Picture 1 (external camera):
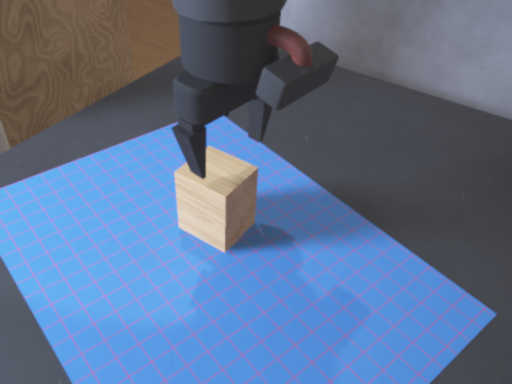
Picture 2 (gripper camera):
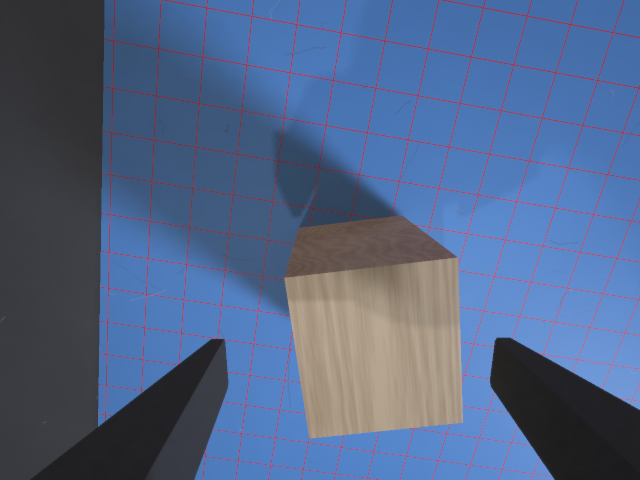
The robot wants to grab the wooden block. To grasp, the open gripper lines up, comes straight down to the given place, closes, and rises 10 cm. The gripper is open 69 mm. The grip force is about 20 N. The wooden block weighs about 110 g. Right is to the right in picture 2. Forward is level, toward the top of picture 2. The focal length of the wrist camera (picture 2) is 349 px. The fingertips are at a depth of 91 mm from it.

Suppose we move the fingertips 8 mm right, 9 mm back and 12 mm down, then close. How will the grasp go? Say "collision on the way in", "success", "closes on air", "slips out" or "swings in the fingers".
closes on air

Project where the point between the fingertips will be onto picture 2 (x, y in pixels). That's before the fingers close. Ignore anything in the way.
(380, 365)

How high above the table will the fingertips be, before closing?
71 mm

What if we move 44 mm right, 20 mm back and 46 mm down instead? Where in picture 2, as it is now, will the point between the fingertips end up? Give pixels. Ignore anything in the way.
(455, 338)

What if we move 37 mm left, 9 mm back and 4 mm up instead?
(214, 399)

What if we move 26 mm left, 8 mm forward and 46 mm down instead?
(277, 273)

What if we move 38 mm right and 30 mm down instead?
(460, 311)

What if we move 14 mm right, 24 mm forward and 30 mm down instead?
(392, 243)

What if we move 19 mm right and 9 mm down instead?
(423, 342)

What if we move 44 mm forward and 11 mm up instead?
(370, 196)
